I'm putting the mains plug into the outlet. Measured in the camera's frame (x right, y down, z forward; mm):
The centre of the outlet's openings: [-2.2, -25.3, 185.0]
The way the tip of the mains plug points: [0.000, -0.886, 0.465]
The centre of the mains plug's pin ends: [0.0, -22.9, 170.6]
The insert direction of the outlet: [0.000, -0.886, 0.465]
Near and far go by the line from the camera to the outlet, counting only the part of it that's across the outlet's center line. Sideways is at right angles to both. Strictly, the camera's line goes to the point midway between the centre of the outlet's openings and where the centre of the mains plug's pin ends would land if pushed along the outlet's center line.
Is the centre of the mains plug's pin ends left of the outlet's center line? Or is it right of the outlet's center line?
right
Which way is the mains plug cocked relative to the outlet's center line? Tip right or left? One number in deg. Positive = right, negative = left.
0
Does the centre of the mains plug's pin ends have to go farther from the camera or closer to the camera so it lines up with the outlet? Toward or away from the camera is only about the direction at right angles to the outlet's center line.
farther
